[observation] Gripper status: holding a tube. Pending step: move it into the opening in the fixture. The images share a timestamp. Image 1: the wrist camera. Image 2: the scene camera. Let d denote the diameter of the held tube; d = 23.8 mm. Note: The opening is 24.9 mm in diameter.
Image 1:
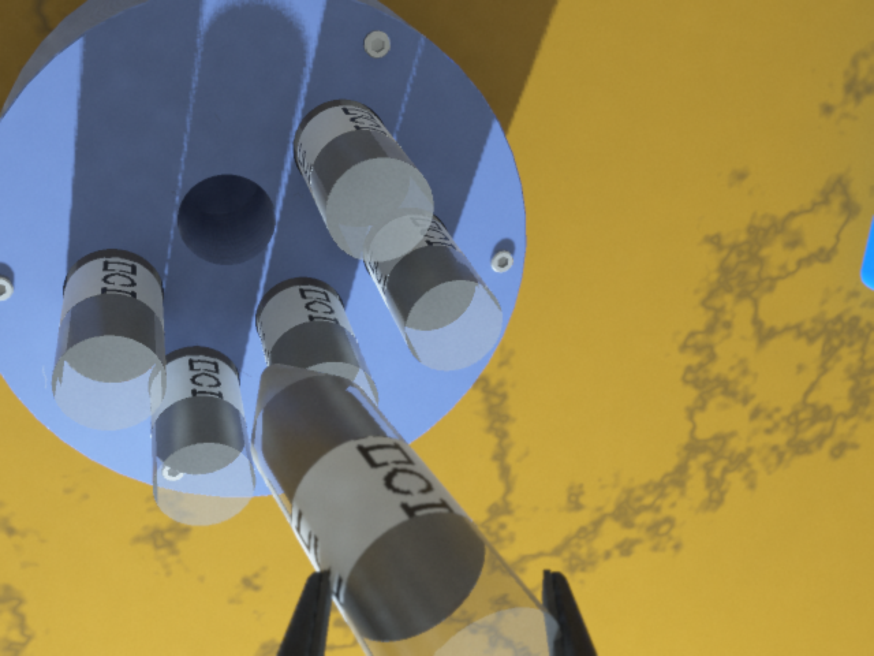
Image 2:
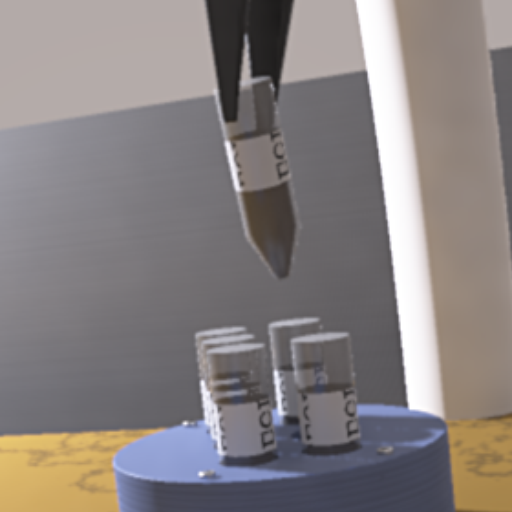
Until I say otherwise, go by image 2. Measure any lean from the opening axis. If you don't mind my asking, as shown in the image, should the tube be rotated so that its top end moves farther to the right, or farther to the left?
Its top end should move 5° farther to the right.
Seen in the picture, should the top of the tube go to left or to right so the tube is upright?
right
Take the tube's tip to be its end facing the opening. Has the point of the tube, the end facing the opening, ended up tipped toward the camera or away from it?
Away from it
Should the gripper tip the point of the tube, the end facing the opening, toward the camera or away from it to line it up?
Toward the camera
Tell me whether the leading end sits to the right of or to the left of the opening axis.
left
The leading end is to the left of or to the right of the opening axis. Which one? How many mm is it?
left, 7.5 mm
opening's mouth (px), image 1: (227, 220)
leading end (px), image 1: (274, 376)
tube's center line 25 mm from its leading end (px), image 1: (320, 442)
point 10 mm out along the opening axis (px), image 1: (230, 235)
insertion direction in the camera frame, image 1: [-0.26, -0.45, 0.85]
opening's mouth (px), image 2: (317, 433)
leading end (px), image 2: (283, 278)
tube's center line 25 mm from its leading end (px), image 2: (271, 223)
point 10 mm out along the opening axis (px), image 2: (315, 411)
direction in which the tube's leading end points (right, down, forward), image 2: [0.23, 0.92, 0.31]
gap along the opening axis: 70.0 mm
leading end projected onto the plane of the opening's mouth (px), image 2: (300, 435)
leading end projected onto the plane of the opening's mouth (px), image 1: (241, 244)
